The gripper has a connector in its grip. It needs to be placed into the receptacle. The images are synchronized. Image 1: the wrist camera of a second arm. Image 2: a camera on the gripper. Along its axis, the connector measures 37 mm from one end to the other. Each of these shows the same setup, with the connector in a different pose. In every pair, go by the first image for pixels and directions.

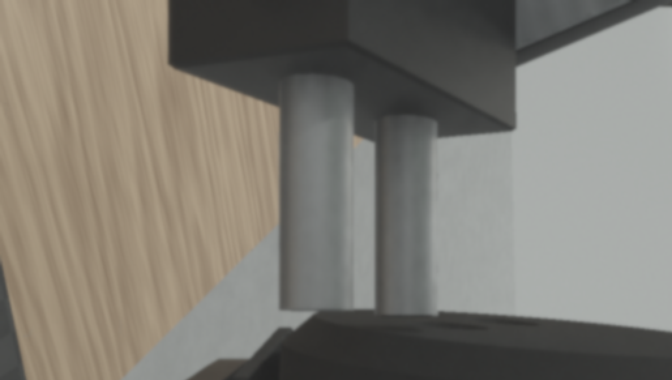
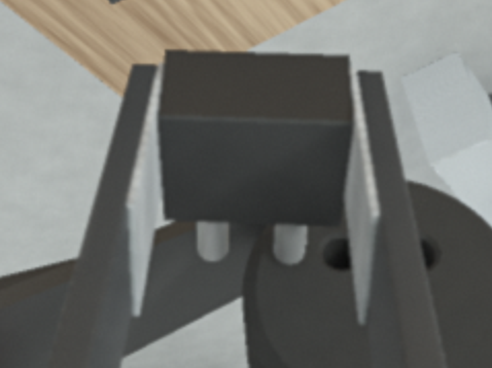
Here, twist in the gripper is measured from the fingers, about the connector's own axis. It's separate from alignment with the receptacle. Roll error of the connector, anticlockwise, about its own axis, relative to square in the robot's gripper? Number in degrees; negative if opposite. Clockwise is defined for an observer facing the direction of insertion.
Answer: 0
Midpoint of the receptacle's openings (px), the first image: (476, 323)
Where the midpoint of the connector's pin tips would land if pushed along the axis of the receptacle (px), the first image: (363, 331)

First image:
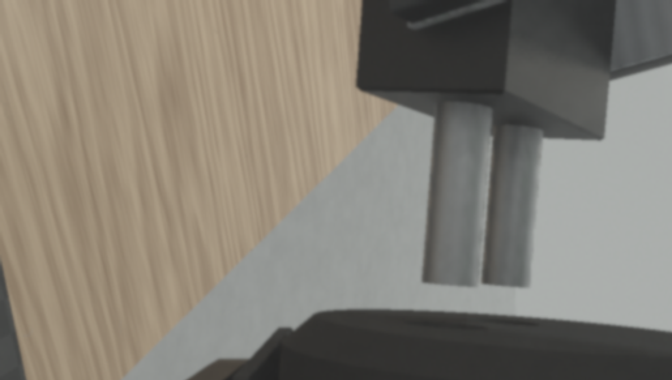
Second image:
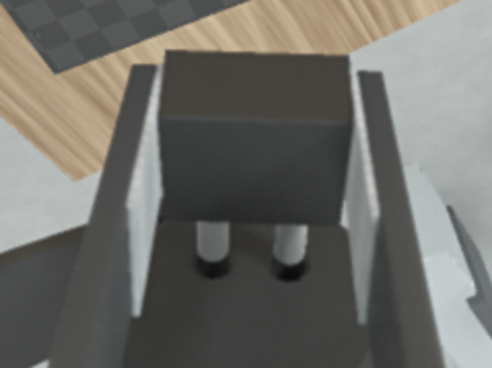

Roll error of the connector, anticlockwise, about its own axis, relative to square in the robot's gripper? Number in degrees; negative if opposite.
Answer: 0
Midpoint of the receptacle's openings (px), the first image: (476, 323)
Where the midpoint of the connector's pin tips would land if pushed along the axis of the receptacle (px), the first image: (476, 323)

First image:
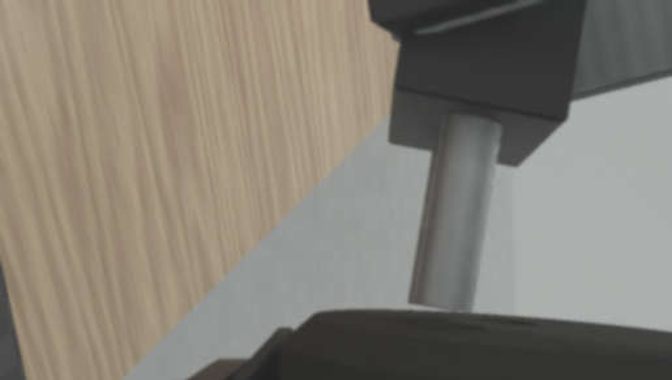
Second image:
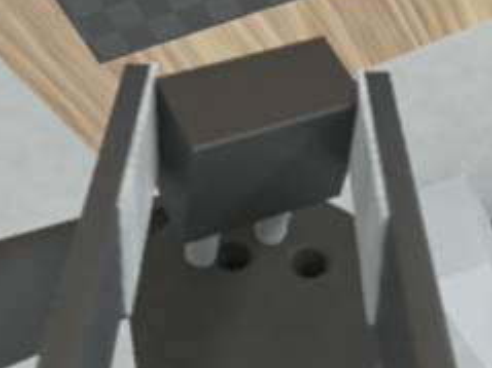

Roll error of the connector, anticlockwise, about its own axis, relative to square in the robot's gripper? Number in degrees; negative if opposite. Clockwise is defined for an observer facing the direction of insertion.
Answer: 26
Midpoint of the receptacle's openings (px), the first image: (476, 323)
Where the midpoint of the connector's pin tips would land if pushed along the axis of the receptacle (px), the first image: (436, 323)
